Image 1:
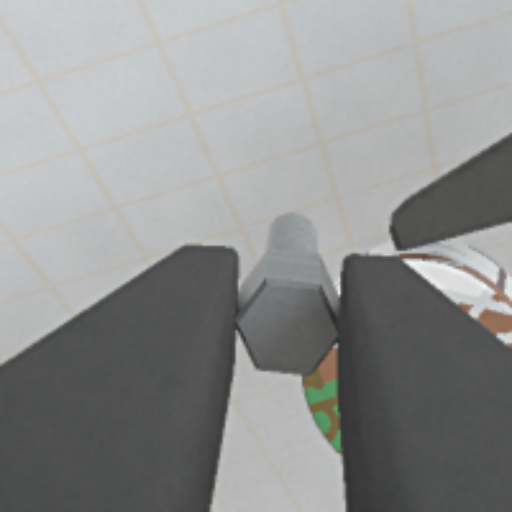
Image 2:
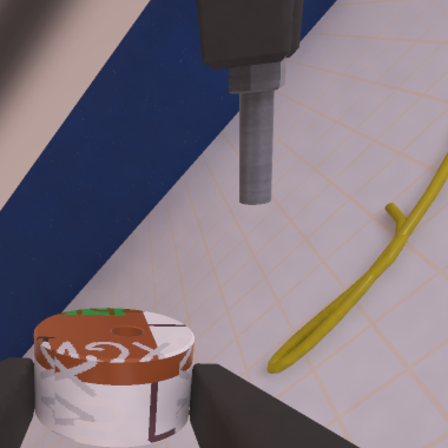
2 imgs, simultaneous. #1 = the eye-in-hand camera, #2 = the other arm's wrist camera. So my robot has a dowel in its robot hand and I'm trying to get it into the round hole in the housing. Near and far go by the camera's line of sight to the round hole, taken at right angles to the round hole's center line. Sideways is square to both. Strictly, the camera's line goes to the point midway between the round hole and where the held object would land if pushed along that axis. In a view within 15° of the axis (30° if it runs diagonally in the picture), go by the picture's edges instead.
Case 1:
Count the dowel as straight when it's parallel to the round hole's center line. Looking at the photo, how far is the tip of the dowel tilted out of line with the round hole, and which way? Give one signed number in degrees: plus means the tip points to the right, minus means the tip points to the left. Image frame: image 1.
-11.9°

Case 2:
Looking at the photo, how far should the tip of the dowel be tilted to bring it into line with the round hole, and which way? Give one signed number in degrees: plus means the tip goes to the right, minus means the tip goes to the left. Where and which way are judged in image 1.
11.9°

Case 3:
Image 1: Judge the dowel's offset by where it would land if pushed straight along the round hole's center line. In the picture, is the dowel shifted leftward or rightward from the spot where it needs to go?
It's shifted leftward.

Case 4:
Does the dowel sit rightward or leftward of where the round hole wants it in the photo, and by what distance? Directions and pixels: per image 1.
Leftward, 24 mm

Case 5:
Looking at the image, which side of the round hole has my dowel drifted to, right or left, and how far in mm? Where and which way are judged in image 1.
Left, 24 mm

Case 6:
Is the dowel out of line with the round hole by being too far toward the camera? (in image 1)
Yes

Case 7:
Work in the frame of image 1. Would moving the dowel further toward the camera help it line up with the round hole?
No

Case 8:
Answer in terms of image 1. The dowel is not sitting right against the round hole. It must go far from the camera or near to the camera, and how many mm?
Far from the camera, by 15 mm.
